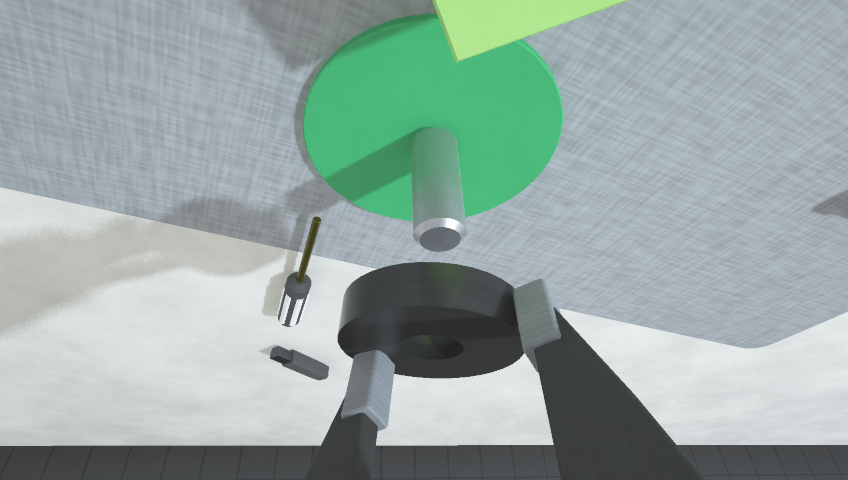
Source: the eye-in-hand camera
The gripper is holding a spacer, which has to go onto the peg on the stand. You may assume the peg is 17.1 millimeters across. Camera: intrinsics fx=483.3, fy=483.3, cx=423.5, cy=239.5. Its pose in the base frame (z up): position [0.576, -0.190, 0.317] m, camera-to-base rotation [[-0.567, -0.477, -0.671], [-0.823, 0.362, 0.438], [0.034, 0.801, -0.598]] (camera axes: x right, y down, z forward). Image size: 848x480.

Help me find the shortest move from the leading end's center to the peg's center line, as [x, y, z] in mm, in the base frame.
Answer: [-2.2, -2.7, 0.0]
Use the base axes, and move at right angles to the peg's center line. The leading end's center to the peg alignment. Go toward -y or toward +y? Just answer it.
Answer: -y
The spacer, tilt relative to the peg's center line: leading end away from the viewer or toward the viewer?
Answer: Toward
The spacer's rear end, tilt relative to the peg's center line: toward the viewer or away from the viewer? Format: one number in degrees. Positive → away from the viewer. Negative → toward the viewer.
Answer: 2.4
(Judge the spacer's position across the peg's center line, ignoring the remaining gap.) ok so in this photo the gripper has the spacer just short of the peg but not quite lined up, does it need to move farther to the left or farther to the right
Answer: farther to the right
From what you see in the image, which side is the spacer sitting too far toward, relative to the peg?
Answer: The left
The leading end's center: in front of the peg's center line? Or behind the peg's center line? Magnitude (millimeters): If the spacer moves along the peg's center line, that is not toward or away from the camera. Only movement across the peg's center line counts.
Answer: 0.4 mm in front
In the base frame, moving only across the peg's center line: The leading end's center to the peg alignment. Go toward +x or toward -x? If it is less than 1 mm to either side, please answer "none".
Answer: -x
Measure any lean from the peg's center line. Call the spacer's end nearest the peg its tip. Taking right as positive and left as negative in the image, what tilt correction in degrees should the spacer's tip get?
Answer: -4.7°
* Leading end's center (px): (432, 307)
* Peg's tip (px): (440, 239)
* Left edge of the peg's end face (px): (419, 241)
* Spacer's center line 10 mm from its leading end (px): (431, 340)
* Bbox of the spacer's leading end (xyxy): [343, 261, 522, 342]
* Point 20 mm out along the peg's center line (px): (443, 294)
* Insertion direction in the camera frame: [-0.03, -0.80, 0.60]
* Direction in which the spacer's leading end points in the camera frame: [0.05, -0.83, 0.56]
